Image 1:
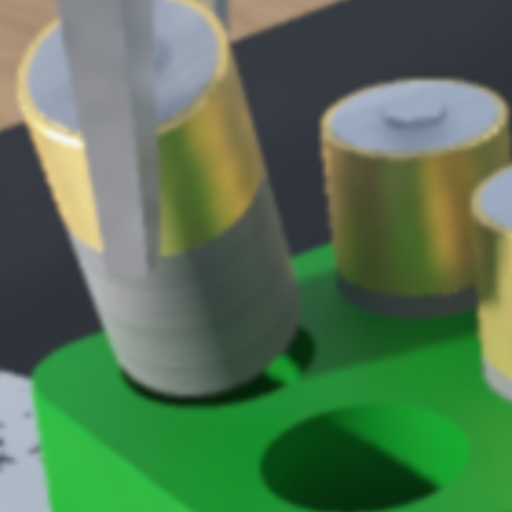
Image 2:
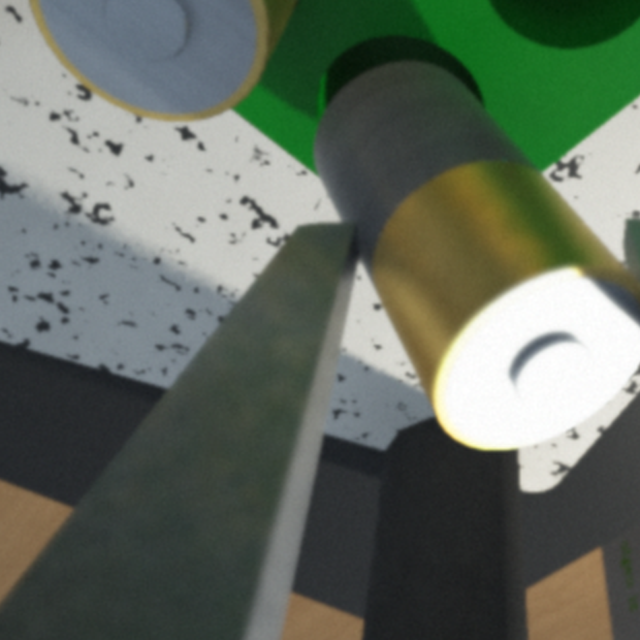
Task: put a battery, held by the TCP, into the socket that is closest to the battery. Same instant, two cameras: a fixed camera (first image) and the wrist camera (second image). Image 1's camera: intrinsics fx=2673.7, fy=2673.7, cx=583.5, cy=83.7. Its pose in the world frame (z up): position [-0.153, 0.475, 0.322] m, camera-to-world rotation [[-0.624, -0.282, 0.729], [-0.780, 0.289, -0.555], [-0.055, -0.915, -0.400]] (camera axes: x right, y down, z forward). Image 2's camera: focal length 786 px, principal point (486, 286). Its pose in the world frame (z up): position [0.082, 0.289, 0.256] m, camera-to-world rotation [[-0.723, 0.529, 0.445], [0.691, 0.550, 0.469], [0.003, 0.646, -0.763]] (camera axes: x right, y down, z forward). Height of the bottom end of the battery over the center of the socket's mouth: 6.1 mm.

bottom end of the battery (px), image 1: (206, 318)
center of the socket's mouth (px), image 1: (218, 358)
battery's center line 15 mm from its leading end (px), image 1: (183, 247)
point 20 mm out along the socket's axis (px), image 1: (202, 226)
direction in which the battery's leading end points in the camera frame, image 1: [0.10, 0.68, 0.73]
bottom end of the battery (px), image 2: (398, 142)
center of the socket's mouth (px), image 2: (401, 117)
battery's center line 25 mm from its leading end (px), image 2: (461, 235)
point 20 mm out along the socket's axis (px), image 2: (389, 187)
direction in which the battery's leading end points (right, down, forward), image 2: [-0.40, -0.61, 0.69]
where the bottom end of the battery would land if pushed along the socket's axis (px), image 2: (401, 122)
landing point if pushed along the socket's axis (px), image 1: (211, 358)
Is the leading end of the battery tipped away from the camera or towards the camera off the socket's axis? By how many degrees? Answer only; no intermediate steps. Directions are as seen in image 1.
22 degrees away
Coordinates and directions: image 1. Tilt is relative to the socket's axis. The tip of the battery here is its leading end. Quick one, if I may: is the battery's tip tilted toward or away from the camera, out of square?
Away
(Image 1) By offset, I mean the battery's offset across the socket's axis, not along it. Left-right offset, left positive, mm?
0.9 mm
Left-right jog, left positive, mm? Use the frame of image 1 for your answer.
-0.9 mm
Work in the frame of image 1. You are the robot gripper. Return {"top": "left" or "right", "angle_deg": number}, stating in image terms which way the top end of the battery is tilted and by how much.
{"top": "left", "angle_deg": 7}
